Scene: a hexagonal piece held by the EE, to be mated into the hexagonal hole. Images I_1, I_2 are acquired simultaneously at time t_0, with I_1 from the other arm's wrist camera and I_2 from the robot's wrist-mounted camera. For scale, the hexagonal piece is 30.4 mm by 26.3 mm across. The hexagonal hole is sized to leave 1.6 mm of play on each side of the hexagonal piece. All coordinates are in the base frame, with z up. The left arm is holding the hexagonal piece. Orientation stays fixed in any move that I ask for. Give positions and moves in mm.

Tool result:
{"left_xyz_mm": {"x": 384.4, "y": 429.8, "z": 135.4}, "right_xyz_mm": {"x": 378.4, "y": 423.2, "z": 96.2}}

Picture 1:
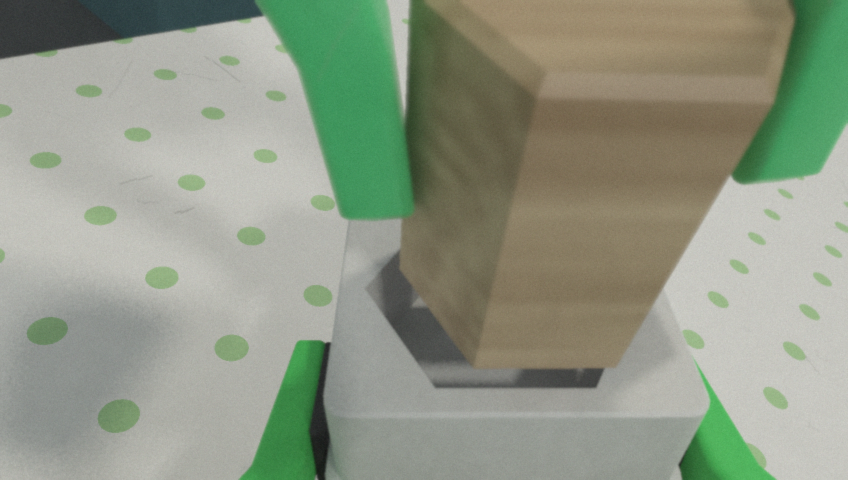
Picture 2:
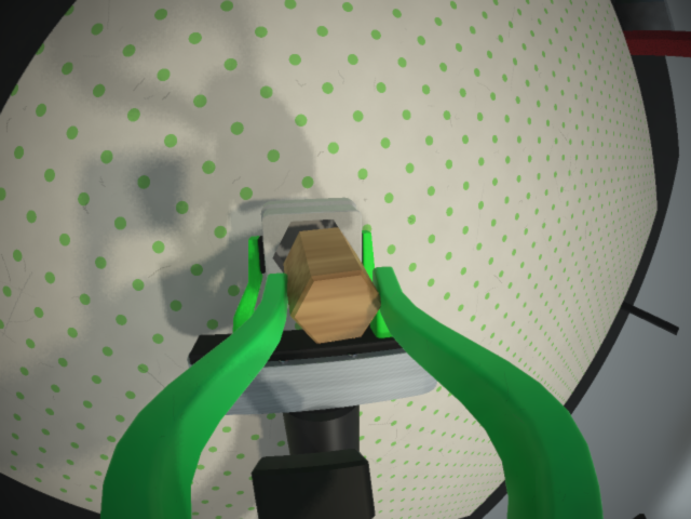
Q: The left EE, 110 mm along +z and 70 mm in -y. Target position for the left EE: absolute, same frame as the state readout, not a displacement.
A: {"x": 384.4, "y": 359.8, "z": 245.4}
